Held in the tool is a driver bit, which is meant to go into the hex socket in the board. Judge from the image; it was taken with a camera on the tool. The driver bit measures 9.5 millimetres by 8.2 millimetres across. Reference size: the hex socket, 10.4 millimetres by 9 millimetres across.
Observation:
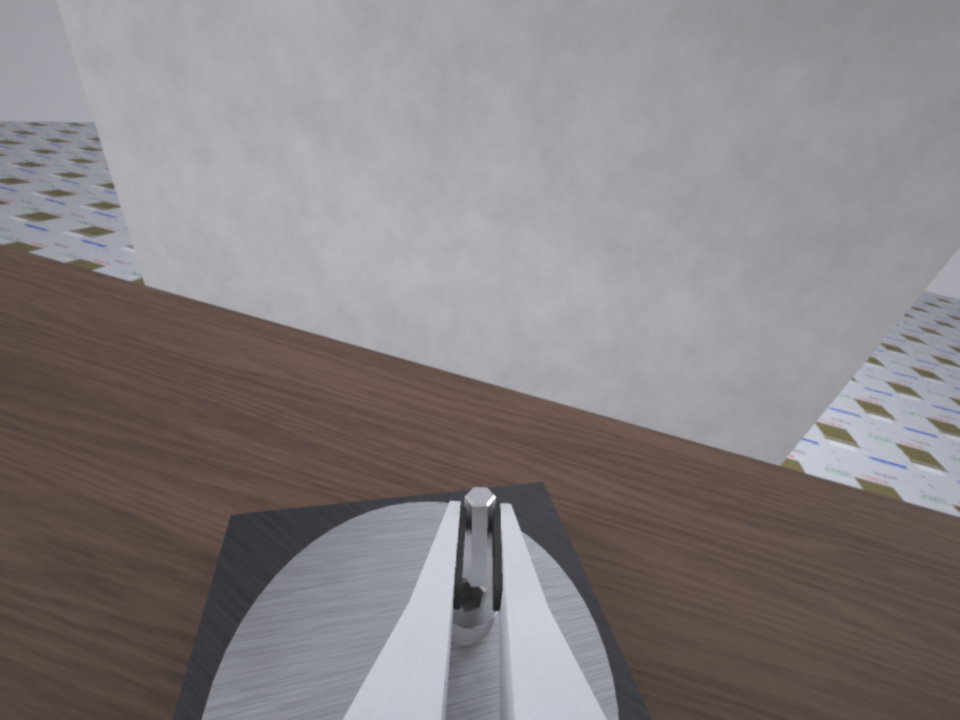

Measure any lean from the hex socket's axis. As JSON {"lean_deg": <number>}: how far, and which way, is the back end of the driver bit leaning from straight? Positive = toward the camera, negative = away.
{"lean_deg": -8}
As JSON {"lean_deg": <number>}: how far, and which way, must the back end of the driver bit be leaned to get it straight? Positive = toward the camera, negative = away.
{"lean_deg": 8}
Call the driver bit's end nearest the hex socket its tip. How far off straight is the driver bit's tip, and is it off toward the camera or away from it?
8°, toward the camera
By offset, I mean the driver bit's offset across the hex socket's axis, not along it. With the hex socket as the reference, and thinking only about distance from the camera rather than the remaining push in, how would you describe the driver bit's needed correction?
Closer to the camera
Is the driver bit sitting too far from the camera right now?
Yes
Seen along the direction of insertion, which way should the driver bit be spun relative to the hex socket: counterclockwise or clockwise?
It should be spun counterclockwise.
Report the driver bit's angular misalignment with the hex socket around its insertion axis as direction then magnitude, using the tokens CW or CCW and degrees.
CW 16
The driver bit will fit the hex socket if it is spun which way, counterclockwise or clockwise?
counterclockwise
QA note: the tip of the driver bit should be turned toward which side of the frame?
Left
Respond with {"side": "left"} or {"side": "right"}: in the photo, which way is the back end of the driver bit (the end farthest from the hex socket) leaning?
{"side": "left"}
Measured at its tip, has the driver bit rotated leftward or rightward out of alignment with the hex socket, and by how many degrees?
Rightward, 11°
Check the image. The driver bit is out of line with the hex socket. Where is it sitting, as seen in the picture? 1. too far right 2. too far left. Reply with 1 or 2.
1
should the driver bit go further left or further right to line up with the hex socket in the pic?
further left
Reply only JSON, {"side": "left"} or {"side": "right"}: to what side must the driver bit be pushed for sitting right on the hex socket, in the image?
{"side": "left"}
